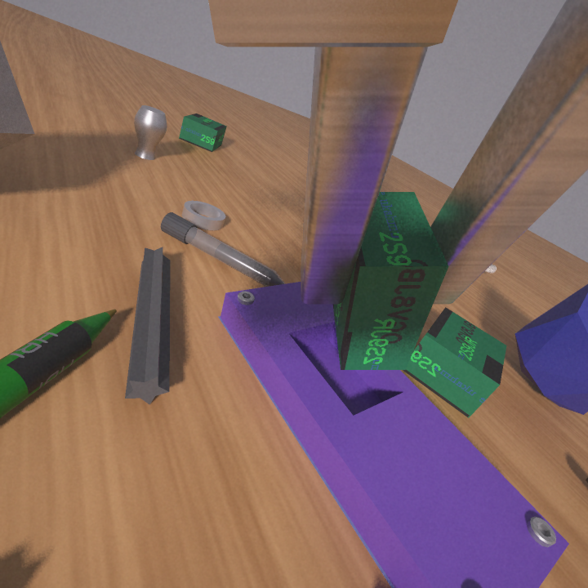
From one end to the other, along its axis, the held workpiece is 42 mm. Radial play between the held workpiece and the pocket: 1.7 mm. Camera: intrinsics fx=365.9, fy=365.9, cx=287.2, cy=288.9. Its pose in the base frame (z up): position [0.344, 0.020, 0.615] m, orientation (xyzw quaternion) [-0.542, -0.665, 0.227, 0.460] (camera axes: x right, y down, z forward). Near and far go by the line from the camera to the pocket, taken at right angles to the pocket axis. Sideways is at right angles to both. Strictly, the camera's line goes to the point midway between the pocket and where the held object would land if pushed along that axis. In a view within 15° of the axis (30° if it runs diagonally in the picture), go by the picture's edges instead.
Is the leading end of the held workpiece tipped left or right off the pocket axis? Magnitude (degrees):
right, 9°
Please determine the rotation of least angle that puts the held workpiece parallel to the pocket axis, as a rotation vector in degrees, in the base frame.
[-15, -11, 0]
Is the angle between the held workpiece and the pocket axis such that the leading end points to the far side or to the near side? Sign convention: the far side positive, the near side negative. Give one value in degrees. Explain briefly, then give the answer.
If it were straight, the held workpiece would be seen about 56° from end-on
It's seen about 40° from end-on
Its tail end leans 56 - 40 = 16° to the near side, so its leading end points to the far side
Final answer: 16
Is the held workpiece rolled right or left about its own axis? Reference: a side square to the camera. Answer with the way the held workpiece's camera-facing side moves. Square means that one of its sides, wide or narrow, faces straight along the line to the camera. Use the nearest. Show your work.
Across its leading end, its midline runs from (335, 328) to (394, 328)
Square to the camera, that would run from (336, 321) to (395, 336)
So it's rolled about 19° right
Final answer: right
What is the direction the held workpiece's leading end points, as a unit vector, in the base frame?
[-0.25, 0.36, -0.90]
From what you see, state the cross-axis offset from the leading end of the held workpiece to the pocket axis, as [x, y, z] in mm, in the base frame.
[7.4, -4.8, -1.0]
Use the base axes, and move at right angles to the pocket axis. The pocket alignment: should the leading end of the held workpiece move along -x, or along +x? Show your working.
Move right ≈ -1.2 mm, along [0.43, 0.90, 0.07]
Move to the far side ≈ -8.8 mm, along [-0.90, 0.42, 0.11]
x: -1.2 × 0.43 + -8.8 × -0.9 = 7.4 mm
Final answer: +x
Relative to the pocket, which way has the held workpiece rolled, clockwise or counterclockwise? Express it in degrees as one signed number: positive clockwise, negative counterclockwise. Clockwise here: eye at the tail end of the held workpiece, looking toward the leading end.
32
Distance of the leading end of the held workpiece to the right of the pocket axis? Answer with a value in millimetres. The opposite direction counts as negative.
1.2
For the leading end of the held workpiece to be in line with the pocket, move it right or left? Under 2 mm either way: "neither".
neither
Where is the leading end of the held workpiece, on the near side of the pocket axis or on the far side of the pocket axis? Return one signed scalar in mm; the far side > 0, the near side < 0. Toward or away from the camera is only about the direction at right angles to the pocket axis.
8.8
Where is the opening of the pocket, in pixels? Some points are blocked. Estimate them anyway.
(344, 361)
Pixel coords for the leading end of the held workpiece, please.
(365, 328)
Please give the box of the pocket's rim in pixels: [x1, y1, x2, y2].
[288, 320, 404, 415]
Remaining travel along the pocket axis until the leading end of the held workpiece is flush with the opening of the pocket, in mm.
9.6 mm
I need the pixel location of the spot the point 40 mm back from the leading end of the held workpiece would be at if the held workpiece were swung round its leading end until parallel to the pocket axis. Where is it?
(420, 223)
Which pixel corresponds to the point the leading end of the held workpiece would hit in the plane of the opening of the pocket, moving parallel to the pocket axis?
(354, 348)
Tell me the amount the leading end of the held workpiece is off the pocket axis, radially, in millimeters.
8.8 mm
